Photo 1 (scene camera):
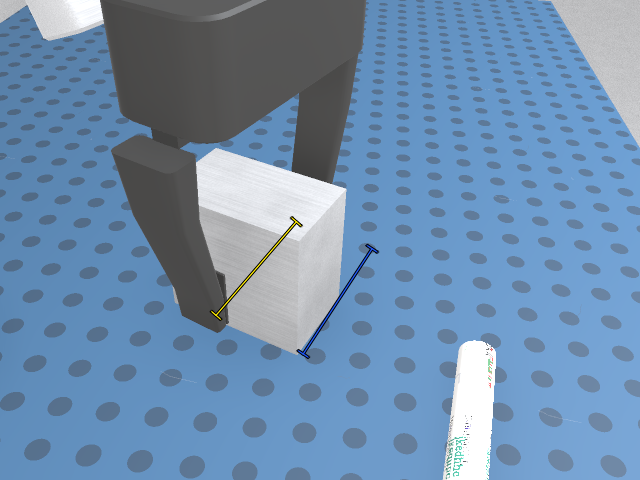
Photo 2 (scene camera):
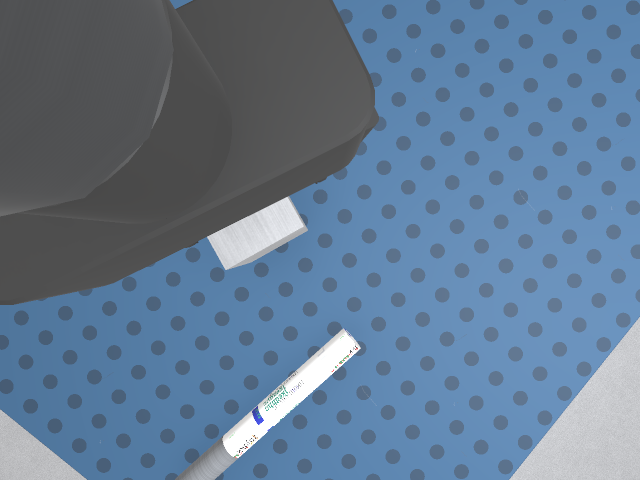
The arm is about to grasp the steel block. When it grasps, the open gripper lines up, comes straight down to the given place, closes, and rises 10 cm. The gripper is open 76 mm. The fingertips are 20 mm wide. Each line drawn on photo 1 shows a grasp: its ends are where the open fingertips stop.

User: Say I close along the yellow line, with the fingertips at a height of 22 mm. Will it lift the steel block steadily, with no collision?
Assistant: Yes.

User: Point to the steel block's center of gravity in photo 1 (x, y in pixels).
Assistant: [255, 249]
